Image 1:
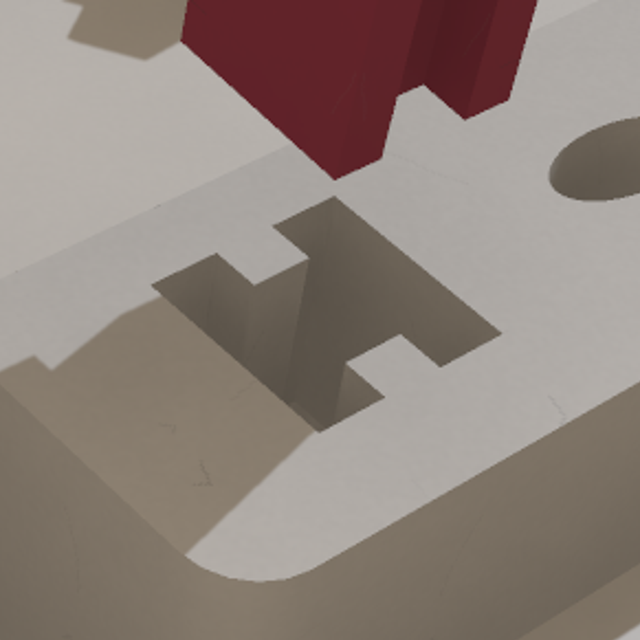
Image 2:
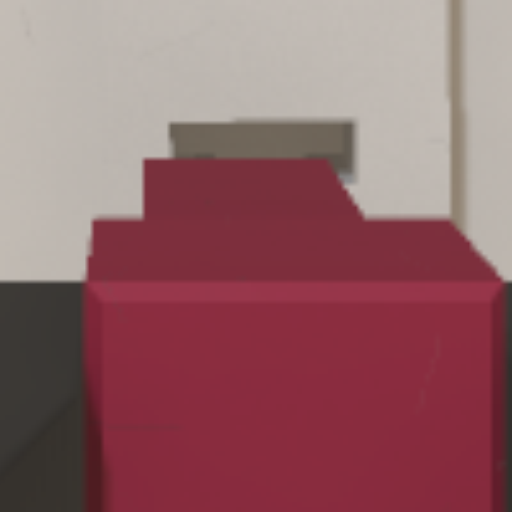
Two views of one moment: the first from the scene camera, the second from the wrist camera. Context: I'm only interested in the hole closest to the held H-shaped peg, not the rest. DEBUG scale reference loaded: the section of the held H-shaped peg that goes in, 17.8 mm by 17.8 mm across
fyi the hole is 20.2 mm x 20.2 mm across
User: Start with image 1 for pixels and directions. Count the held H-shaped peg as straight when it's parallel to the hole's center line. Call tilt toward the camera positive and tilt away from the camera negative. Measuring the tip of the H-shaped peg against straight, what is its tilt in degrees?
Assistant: -2°
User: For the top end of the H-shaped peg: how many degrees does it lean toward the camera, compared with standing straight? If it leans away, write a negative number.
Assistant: +2°
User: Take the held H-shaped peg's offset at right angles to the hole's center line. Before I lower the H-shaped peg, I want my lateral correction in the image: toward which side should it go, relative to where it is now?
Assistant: The right.
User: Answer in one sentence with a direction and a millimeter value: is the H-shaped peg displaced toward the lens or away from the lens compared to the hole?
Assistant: It is displaced 2.4 mm away from the lens.
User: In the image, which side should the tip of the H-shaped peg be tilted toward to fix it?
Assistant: Right
